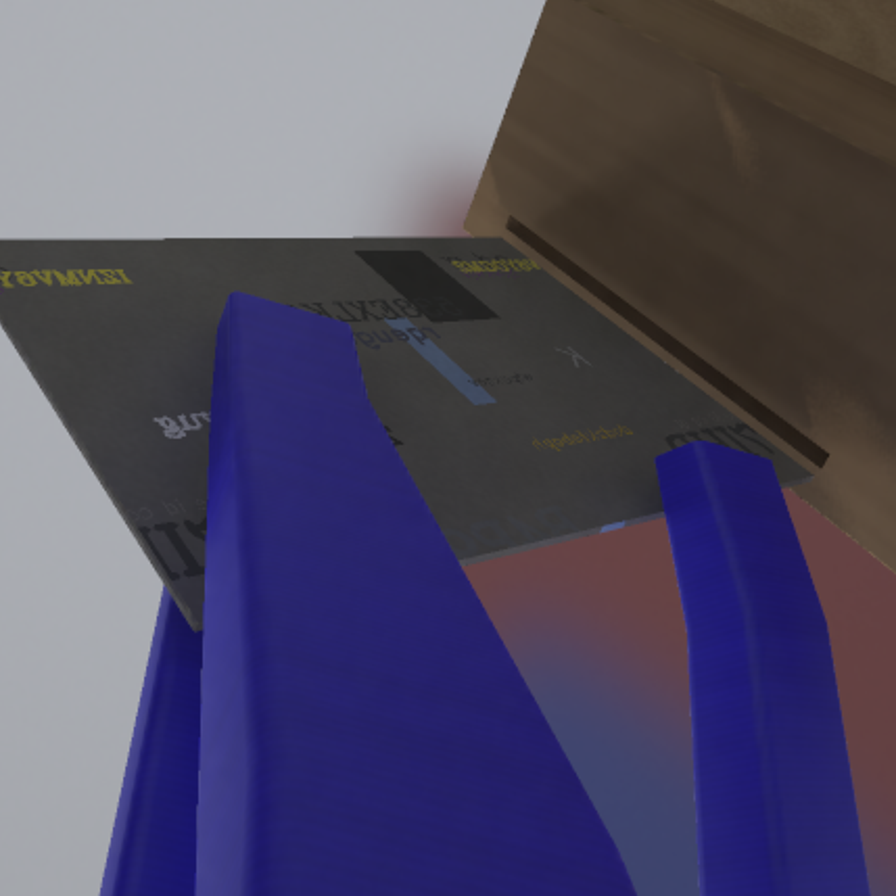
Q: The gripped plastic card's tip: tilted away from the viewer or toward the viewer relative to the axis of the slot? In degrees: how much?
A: away, 3 deg
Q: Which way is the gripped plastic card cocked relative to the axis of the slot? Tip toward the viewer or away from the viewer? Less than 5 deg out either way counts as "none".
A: none
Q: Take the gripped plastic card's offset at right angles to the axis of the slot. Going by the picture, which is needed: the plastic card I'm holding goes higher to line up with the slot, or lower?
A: higher
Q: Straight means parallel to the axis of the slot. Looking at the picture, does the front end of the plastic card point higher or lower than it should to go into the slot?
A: lower
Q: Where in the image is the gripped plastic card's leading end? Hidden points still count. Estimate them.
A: (637, 343)
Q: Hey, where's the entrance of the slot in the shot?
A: (646, 326)
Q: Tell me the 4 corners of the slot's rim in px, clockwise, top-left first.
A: (510, 215), (829, 453), (820, 468), (505, 227)
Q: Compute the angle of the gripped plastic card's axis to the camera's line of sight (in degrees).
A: 36 deg
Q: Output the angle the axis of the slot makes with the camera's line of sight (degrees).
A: 38 deg
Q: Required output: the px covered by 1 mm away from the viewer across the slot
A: 6.2
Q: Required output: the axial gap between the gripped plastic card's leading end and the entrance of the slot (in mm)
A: 2.6 mm
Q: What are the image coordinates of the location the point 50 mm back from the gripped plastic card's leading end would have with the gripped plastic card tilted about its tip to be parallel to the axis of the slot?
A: (342, 399)
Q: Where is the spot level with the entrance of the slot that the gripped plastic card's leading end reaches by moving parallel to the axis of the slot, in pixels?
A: (649, 341)
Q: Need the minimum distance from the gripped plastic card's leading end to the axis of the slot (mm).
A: 2.1 mm
